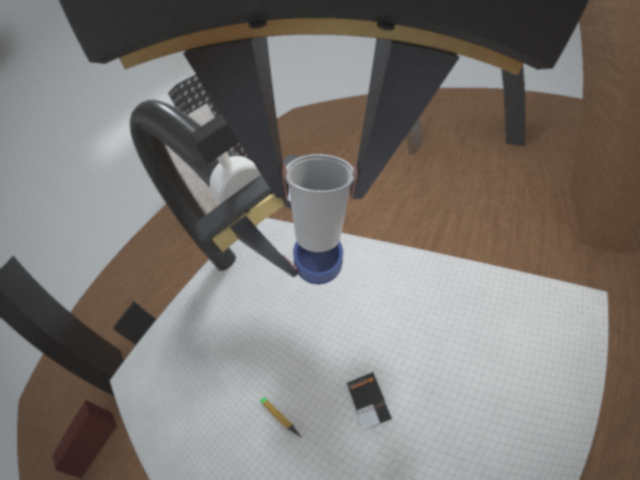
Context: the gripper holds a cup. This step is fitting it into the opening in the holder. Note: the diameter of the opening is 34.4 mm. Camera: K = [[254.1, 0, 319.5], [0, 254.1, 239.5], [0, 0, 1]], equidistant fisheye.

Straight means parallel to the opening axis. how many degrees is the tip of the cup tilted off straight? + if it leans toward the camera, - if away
+19°
